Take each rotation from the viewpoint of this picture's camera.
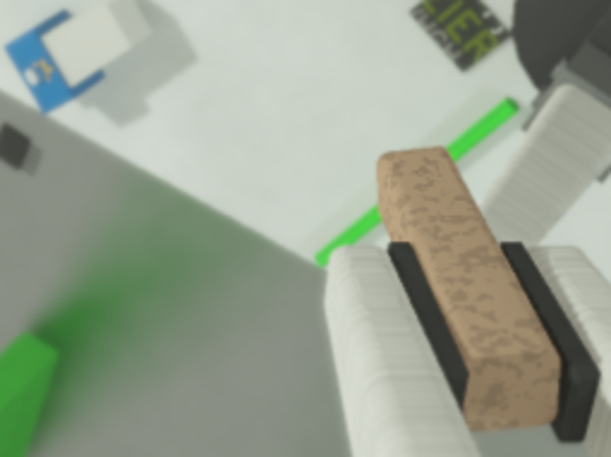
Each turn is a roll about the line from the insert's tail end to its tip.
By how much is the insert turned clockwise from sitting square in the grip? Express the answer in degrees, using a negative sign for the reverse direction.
-8

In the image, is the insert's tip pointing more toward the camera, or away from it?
Away
